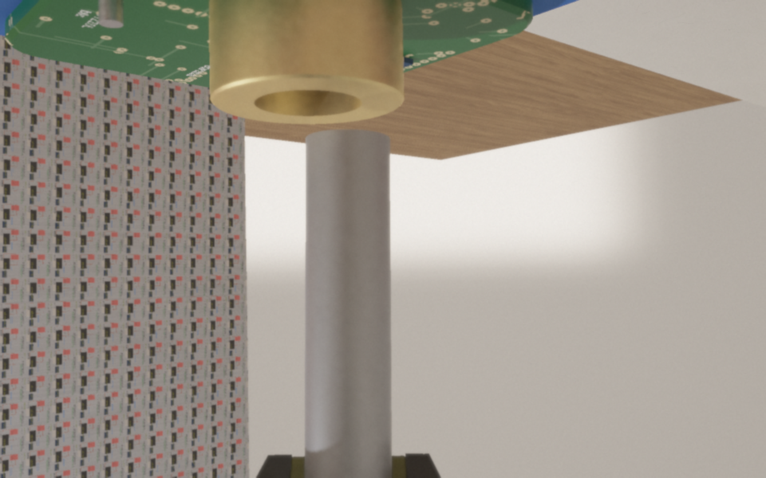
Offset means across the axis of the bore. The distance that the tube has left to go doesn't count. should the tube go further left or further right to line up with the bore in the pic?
further left
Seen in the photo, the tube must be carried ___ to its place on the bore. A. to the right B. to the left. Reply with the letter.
B
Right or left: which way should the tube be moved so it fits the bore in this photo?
left
